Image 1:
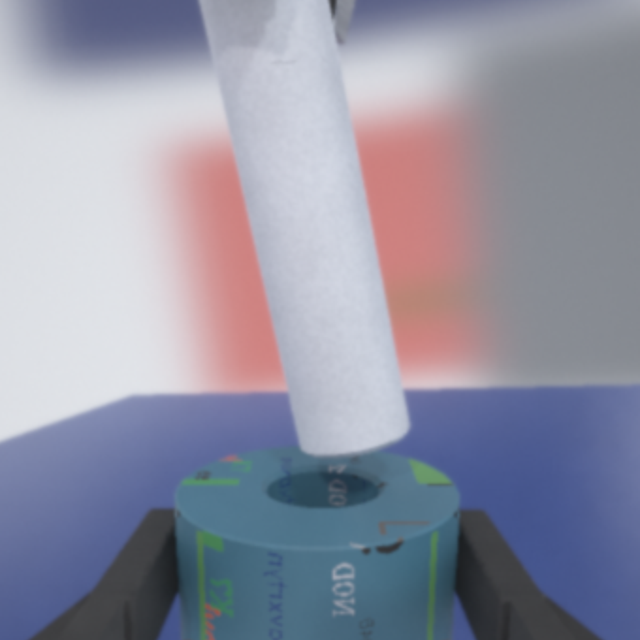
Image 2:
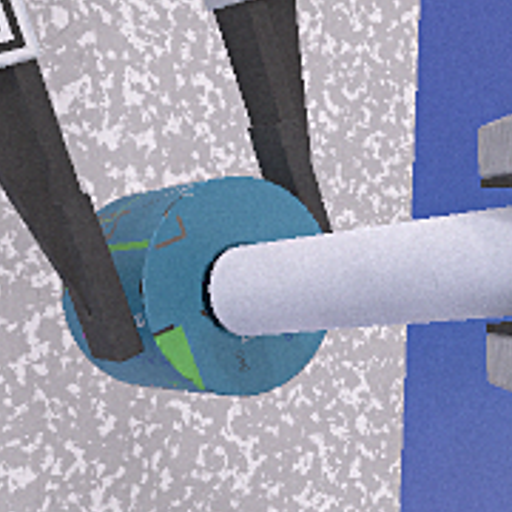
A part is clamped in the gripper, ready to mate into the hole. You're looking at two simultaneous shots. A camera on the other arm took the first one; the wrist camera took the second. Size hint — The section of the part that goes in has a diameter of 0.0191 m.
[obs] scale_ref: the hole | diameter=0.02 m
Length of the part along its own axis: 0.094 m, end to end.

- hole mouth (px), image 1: x=322, y=484
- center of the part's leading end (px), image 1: x=355, y=440
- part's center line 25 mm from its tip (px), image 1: x=325, y=297
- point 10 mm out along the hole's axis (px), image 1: x=323, y=430
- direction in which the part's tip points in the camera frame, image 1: [0.21, 0.96, 0.20]
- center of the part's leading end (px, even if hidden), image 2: x=240, y=291
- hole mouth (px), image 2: x=243, y=290
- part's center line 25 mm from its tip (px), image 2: x=326, y=281
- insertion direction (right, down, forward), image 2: [-0.64, 0.04, 0.77]
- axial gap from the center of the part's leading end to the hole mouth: 8.8 mm
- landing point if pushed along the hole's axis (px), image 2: x=220, y=292
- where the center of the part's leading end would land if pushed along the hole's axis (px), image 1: x=355, y=489
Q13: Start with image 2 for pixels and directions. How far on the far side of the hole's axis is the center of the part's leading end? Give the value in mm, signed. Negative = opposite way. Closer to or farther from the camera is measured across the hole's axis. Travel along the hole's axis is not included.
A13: -6.0
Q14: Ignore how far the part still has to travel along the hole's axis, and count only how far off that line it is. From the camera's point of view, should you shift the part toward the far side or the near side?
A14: The far side
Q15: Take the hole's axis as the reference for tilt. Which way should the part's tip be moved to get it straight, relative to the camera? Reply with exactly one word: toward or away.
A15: away
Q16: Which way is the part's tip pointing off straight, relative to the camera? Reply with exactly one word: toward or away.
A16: toward
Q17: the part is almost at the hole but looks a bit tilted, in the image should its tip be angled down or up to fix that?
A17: its tip should be angled up.
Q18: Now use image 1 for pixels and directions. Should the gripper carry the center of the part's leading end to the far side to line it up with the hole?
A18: yes
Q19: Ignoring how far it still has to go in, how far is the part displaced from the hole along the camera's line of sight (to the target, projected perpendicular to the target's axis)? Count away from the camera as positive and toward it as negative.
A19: -1.8 mm
